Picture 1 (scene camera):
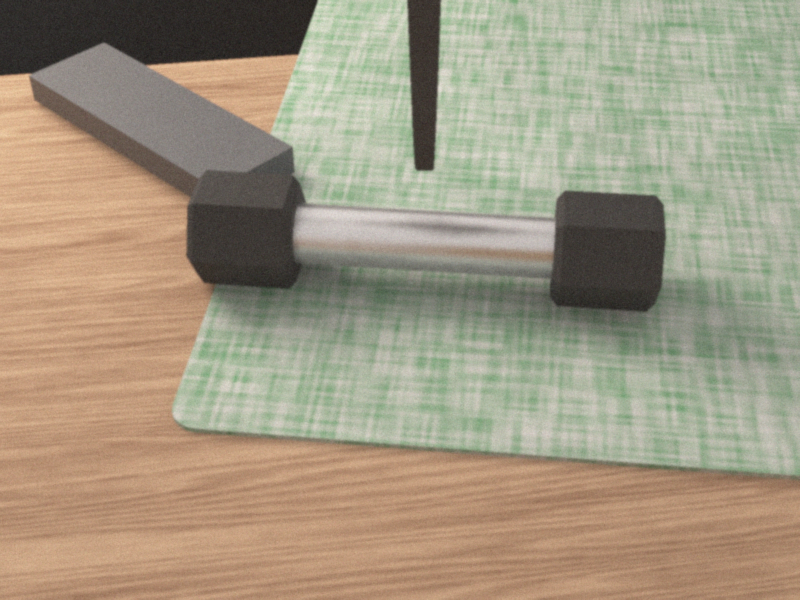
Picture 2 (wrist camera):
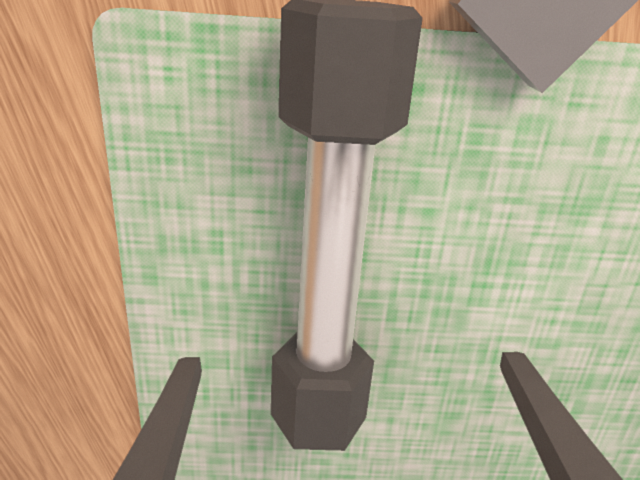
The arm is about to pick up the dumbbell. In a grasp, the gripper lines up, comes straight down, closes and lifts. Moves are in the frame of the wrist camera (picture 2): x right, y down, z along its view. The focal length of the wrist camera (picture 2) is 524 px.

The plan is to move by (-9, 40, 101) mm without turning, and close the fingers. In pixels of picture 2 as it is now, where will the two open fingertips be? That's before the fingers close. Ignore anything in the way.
(229, 396) and (410, 393)

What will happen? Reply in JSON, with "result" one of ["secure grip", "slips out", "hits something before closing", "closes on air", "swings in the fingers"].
{"result": "swings in the fingers"}

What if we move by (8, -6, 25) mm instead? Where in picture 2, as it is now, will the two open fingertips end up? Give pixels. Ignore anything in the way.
(240, 327) and (497, 323)

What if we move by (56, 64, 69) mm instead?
(372, 477) and (577, 473)
